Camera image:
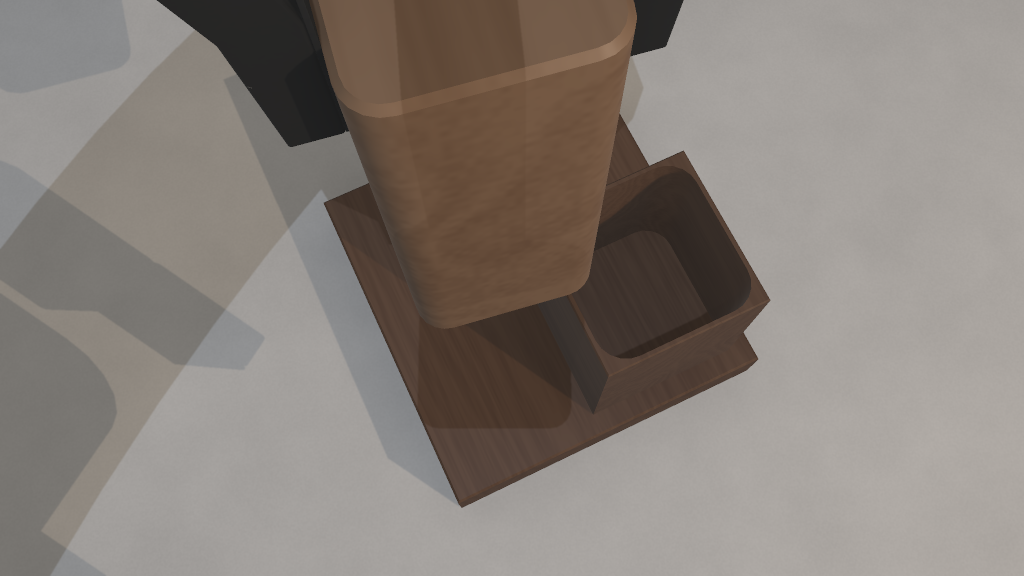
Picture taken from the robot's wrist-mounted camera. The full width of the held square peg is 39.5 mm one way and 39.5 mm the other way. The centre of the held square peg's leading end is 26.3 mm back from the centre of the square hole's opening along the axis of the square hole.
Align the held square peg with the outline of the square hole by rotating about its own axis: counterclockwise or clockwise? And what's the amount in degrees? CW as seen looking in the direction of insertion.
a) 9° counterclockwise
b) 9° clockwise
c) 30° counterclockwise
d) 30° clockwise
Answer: a
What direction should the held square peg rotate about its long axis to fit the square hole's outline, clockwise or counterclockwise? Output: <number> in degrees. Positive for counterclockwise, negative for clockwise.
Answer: 9
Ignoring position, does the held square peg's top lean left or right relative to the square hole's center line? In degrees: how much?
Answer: 0°
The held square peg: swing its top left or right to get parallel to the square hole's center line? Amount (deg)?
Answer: 0°
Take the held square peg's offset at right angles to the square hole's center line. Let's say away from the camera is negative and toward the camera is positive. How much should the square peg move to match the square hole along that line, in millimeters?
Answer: -8 mm
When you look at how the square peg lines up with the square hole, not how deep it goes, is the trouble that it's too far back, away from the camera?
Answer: No
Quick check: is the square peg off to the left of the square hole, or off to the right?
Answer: It's off to the left.
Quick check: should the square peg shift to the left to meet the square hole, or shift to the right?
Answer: It should shift to the right.
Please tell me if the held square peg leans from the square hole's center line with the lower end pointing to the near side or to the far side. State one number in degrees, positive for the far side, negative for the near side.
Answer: -1
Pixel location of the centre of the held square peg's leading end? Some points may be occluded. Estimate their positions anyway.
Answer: (487, 231)
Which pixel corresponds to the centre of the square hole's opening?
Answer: (647, 259)
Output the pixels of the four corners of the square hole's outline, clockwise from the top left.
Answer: (534, 222), (681, 156), (763, 297), (610, 369)
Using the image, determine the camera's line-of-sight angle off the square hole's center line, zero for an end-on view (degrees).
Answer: 20°
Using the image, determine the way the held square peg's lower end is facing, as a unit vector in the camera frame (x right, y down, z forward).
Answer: [0.02, 0.31, 0.95]
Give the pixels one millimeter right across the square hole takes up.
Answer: 4.0
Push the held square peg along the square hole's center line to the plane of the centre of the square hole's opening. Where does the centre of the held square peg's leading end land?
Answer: (490, 268)
